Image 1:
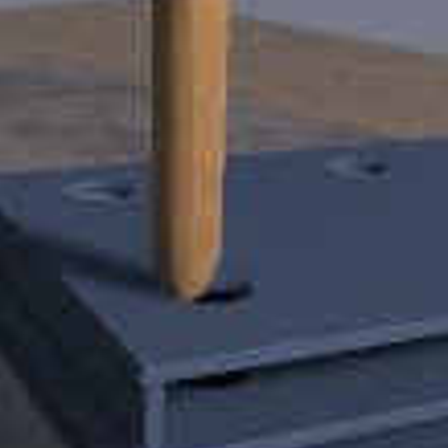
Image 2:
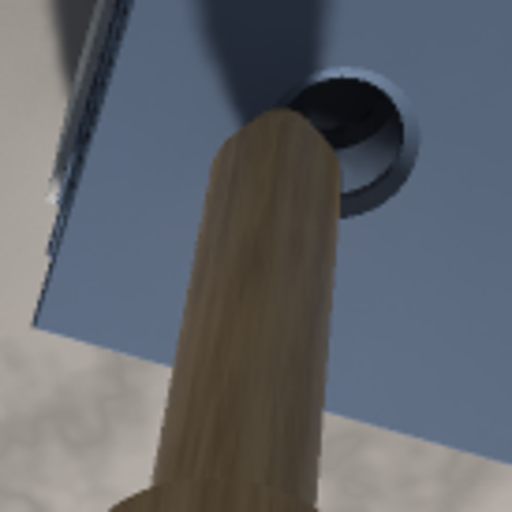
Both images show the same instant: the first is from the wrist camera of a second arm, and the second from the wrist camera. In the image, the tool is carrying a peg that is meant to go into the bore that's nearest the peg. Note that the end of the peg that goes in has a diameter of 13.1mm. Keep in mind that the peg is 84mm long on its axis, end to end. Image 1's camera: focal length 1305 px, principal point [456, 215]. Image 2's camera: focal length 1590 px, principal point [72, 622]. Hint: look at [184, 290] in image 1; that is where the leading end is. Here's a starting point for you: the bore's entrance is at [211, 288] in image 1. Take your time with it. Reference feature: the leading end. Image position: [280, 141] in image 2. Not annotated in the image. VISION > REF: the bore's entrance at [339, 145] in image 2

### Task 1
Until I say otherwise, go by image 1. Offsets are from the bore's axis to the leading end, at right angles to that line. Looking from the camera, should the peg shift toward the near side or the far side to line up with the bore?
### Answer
Far side
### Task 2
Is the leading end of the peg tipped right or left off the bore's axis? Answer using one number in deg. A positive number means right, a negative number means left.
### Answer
0
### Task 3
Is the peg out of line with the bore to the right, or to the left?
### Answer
left
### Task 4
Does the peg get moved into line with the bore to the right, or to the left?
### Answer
right
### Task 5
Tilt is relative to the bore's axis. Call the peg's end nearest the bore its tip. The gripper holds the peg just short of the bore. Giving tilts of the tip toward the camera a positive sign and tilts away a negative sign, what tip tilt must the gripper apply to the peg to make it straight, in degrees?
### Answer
+8°
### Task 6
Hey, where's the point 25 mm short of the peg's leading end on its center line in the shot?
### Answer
[187, 174]
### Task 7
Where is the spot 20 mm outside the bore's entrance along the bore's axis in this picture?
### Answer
[213, 192]
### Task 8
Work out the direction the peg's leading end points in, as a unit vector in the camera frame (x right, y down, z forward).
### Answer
[-0.11, 0.90, 0.43]
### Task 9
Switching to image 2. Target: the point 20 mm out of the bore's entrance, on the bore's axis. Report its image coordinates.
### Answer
[350, 229]
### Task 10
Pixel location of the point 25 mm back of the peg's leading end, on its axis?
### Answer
[262, 275]
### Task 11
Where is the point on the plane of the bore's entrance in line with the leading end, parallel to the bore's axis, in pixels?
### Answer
[280, 138]
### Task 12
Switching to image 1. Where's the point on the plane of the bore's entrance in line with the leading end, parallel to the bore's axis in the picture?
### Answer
[184, 294]
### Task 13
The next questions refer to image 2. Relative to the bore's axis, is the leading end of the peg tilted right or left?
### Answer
Right
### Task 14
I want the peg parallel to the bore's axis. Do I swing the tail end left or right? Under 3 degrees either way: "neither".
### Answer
Right
